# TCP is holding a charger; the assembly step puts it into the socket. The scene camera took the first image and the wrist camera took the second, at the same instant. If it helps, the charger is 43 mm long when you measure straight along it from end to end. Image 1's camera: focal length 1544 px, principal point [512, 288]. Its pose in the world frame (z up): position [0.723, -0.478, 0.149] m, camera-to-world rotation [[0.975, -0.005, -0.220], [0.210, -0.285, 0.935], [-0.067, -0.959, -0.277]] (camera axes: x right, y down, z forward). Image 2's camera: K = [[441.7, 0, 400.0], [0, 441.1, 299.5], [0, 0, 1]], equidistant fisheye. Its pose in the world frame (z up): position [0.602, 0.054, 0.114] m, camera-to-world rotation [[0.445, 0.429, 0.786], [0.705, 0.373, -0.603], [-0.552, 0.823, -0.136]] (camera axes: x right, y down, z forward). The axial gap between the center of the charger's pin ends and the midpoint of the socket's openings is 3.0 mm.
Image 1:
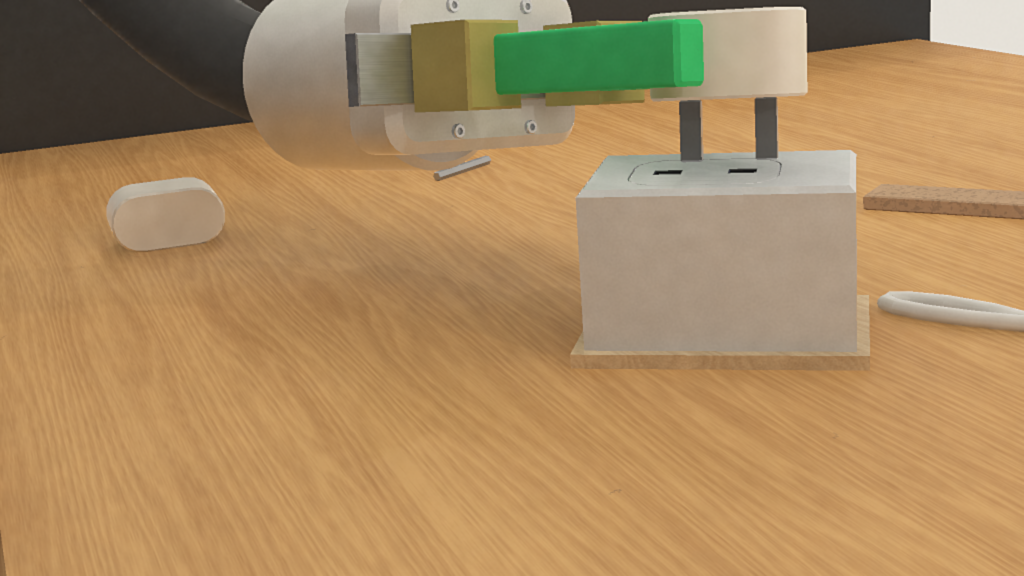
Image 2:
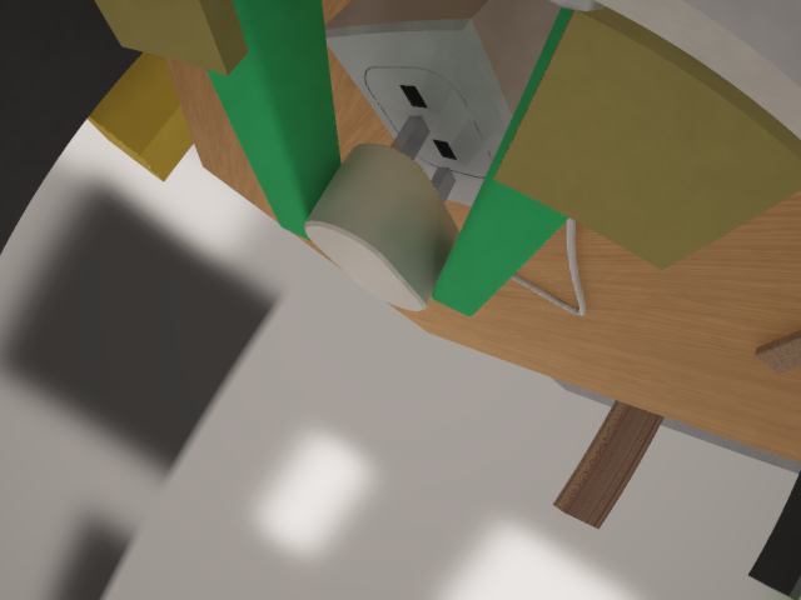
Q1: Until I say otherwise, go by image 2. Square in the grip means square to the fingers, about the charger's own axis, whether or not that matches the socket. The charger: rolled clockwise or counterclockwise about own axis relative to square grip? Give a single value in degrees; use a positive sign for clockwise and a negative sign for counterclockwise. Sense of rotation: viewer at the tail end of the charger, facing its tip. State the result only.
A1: -31
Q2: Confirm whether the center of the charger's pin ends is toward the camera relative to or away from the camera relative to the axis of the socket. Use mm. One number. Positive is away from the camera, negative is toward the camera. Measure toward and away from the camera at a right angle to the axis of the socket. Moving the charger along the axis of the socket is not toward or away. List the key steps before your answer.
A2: Image 2: tip at [435, 148], socket at [430, 124]
Image 1: tip at [729, 160], socket at [705, 171]
Let g be the gap along the axis, d the offset away from image 2's camera, and s the offset to the right in image 2
s ≈ 5.4 mm
In image 2 it looks 4.9 mm out along the axis: 0.88 g + 0.48 d - 0.01 s = 4.9
In image 1 it looks 2.9 mm out along the axis: 0.98 g - 0.17 d + 0.13 s = 2.9
Solving: g = 3.1 mm, d = 4.7 mm
Answer: 4.7
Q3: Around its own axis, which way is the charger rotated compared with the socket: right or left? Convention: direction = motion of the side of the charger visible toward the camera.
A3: right
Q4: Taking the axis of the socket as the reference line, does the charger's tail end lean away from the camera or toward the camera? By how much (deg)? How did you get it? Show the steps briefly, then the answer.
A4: Tip at [435, 148]
30 mm back along its center line: [389, 231]
If it were straight, that would be at [377, 228]
The difference has a component of 3.3 px toward the camera
At about 0.91 px/mm, that's 3.3 / 0.91 = 3.6 mm
Its tail end leans asin(3.6 / 30) = 7° that way, so its tip points away from the camera
Answer: 7° toward
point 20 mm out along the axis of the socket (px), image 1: [702, 104]
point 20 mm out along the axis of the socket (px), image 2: [391, 175]
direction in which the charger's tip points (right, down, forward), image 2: [0.43, -0.87, 0.24]
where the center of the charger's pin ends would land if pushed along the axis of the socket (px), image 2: [440, 141]
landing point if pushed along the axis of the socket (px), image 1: [729, 170]
